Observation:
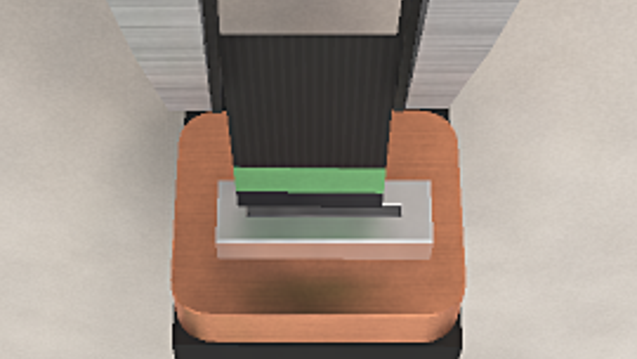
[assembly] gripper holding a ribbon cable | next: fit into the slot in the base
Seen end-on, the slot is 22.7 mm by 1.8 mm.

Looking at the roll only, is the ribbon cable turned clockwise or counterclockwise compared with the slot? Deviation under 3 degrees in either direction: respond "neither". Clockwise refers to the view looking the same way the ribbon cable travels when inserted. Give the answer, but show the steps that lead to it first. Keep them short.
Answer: Across its tip, its midline runs from [240, 204] to [379, 206]
Matched to the slot, that would run from [240, 206] to [379, 205]
So it's rolled about 1° clockwise
So: neither
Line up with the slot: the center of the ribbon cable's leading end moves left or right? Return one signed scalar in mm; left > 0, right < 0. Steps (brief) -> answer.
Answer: Tip at [309, 205], slot at [324, 210]
Gap along the axis ≈ 0.3 mm
Pushed straight in, it lands at [309, 206]
Its miss has a component of 14.5 px left
Scale that way ≈ 6.76 px/mm
Offset = 14.5 / 6.76 = 2.1 mm
So: -2.1
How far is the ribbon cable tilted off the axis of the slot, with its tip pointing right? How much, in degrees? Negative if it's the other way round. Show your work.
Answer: Tip at [309, 205]
30 mm back along its center line: [308, 74]
If it were straight, that would be at [312, 74]
The difference has a component of 4.0 px left
At about 8.13 px/mm, that's 4.0 / 8.13 = 0.5 mm
Its rear end leans asin(0.5 / 30) = 1° that way, so its tip points right
So: +1
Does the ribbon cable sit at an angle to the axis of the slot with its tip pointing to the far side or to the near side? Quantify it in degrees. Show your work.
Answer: If it were straight, the ribbon cable would be seen about 32° from end-on
It's seen about 32° from end-on
Its rear end leans 32 - 32 = 0°
So: 0 degrees
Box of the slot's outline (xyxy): [247, 204, 401, 215]
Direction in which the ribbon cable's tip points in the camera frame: [0.05, 0.40, 0.92]
